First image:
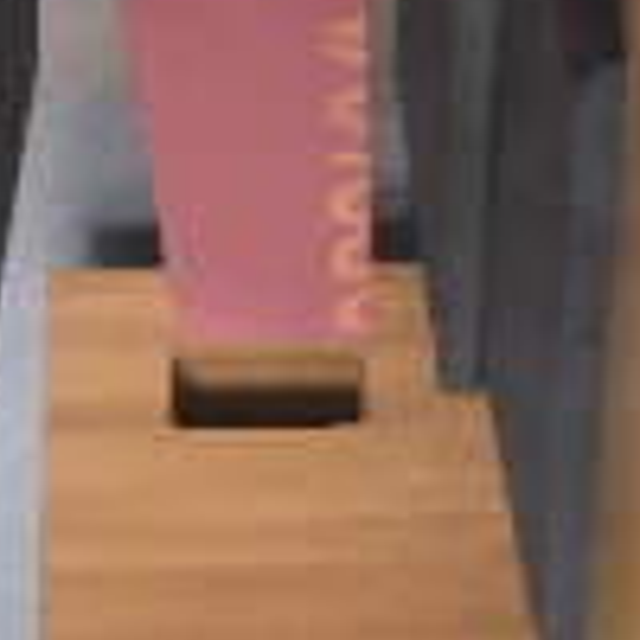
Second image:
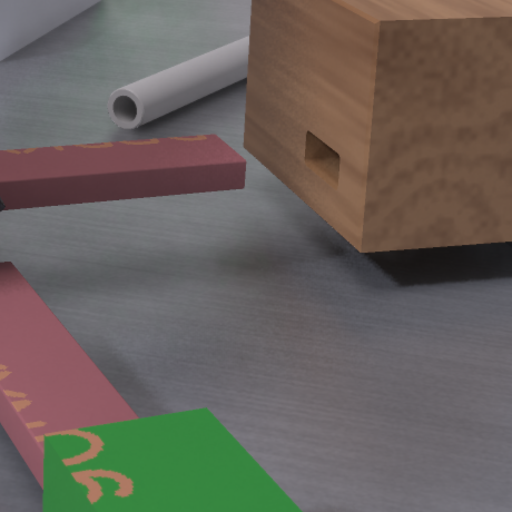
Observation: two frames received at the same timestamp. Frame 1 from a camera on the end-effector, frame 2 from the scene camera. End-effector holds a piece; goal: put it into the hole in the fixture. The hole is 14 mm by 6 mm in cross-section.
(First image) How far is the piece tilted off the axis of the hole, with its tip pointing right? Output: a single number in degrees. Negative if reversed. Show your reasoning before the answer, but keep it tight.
Tip at (275, 308)
30 mm back along its center line: (255, 93)
If it were straight, that would be at (294, 91)
The difference has a component of 38.4 px left
At about 17.8 px/mm, that's 38.4 / 17.8 = 2.2 mm
Its tail end leans asin(2.2 / 30) = 4° that way, so its tip points right
=> 4

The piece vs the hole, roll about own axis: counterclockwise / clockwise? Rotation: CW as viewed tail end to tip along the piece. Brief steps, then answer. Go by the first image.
Across its tip, its midline runs from (179, 309) to (372, 306)
Matched to the hole, that would run from (179, 312) to (372, 303)
So it's rolled about 2° clockwise
=> Clockwise
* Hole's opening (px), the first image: (267, 388)
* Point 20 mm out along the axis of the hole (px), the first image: (277, 271)
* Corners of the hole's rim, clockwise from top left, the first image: (168, 350), (363, 347), (368, 426), (169, 430)
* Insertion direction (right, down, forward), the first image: [-0.03, 0.52, 0.85]
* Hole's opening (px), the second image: (321, 159)
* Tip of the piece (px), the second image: (229, 160)
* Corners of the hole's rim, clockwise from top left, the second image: (306, 129), (340, 155), (337, 191), (304, 163)
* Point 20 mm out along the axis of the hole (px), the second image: (203, 166)
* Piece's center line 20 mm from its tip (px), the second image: (108, 170)
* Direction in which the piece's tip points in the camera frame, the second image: [0.94, -0.07, 0.33]
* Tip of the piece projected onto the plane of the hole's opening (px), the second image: (322, 155)
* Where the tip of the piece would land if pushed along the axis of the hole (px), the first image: (268, 397)

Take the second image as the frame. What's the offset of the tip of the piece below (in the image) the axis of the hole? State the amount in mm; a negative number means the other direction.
-0.7

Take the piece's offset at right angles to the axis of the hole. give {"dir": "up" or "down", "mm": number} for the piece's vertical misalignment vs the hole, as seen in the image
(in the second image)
{"dir": "up", "mm": 0.7}

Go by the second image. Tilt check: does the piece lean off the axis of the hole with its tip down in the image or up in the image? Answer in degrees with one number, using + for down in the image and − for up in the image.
-1
